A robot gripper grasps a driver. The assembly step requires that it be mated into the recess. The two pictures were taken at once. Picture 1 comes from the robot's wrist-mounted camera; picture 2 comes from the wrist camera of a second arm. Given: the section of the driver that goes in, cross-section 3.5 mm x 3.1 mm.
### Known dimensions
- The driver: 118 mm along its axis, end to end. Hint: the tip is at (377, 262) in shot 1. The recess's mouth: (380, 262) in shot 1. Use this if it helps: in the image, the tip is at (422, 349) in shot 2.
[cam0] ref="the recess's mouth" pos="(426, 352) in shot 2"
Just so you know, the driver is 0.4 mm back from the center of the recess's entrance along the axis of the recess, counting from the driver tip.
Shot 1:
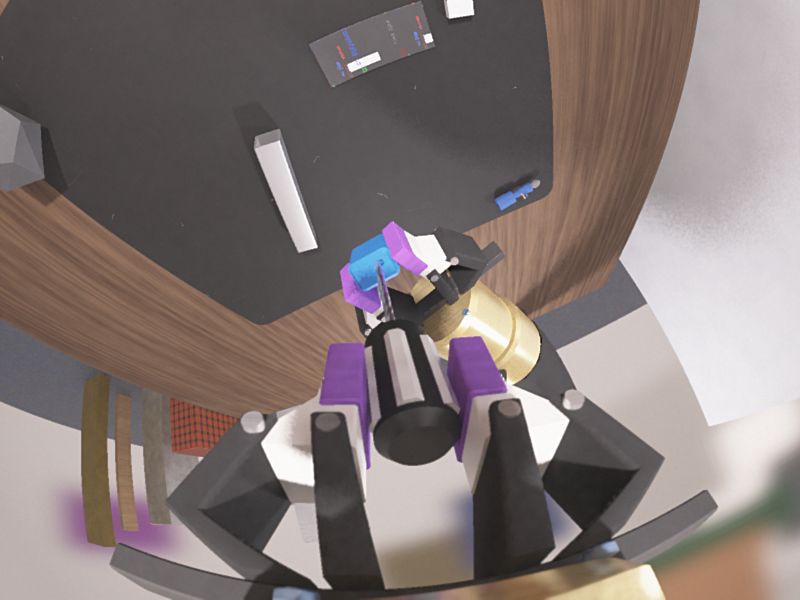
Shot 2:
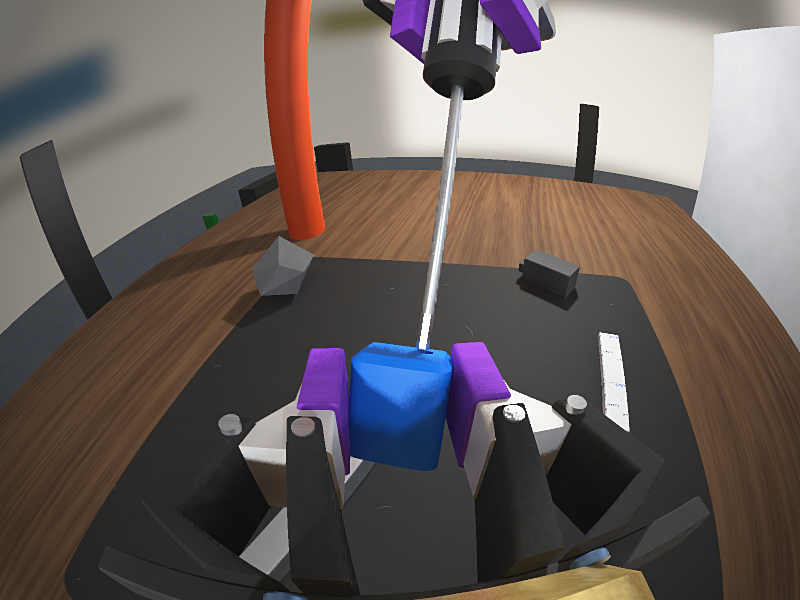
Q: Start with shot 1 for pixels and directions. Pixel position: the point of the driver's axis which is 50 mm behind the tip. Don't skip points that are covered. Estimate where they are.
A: (387, 307)
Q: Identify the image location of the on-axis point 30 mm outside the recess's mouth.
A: (381, 285)
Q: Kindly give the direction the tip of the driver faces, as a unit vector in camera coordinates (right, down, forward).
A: [-0.14, -0.43, 0.89]
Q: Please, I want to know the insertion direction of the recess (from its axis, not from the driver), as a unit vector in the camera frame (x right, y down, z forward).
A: [-0.07, -0.43, 0.90]
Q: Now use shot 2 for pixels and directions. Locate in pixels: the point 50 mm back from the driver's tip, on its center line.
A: (448, 165)
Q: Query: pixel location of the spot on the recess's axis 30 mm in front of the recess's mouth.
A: (437, 239)
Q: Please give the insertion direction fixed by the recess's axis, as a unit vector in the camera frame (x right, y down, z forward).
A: [-0.09, 0.99, 0.05]
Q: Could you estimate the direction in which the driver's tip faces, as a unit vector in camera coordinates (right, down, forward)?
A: [-0.14, 0.98, 0.10]
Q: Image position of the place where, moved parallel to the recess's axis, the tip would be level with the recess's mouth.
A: (422, 350)
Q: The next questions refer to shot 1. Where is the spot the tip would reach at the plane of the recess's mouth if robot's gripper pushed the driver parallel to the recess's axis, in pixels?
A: (377, 261)
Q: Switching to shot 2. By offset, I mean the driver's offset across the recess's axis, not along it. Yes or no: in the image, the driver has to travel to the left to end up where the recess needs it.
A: No
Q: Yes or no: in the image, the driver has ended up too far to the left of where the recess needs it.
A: Yes
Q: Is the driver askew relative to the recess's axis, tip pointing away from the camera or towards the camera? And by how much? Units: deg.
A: away, 3°
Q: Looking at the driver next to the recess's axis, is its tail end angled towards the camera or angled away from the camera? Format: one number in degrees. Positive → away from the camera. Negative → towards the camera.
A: -3
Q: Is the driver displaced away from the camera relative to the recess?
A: Yes
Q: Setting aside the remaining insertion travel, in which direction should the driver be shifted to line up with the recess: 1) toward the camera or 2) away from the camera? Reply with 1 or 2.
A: 1
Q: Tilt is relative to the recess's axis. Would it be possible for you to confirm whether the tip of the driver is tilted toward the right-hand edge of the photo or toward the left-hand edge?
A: It is tilted toward the left-hand edge.
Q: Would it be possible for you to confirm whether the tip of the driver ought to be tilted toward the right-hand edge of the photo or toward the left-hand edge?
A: It ought to be tilted toward the right-hand edge.
